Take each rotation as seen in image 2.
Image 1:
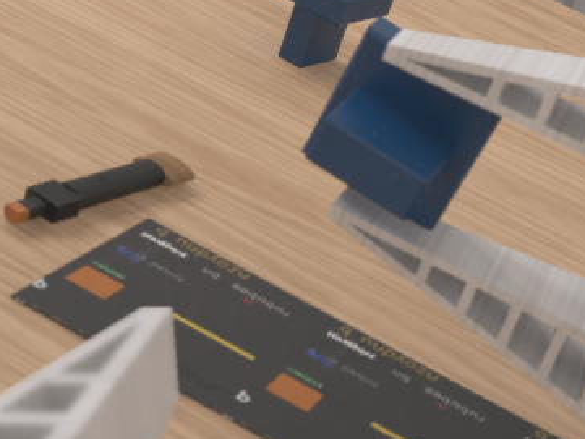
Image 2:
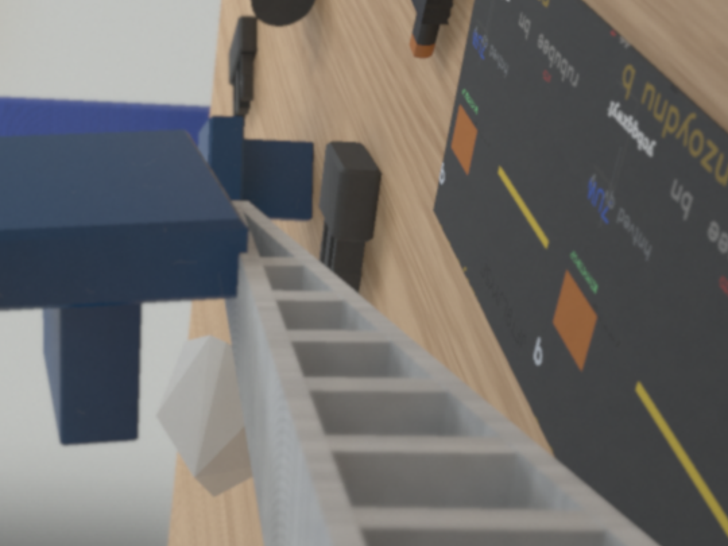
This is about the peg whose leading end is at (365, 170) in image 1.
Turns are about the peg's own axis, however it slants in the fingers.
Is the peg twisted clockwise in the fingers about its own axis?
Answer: No

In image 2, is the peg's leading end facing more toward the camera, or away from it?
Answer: Away
